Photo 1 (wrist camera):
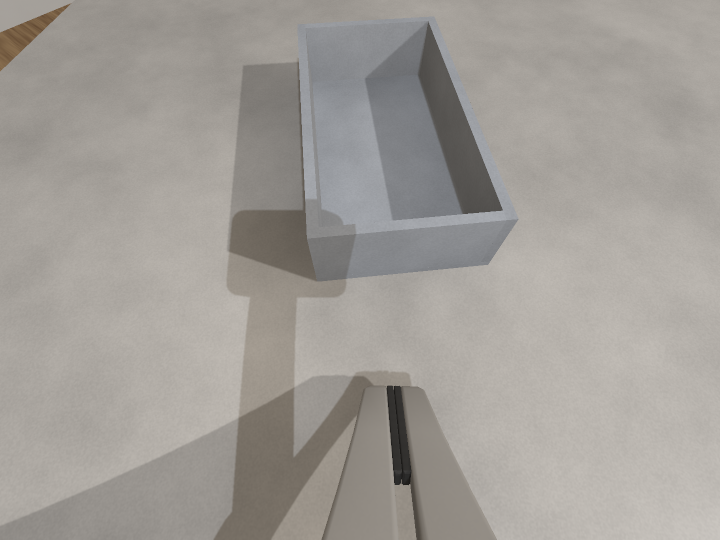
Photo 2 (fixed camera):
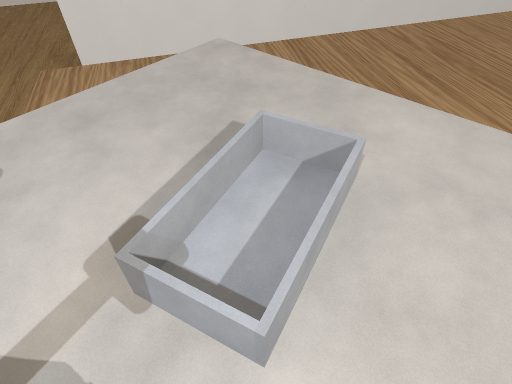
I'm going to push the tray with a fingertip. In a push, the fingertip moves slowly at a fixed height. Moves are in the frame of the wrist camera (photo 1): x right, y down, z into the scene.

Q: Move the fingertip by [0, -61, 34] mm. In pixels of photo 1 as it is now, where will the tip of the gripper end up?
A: [385, 210]

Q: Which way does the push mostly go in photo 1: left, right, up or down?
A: up

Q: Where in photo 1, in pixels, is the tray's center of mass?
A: [382, 140]

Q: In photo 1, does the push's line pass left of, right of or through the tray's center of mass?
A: Through it

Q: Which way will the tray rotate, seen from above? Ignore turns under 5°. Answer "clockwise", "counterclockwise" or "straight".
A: straight
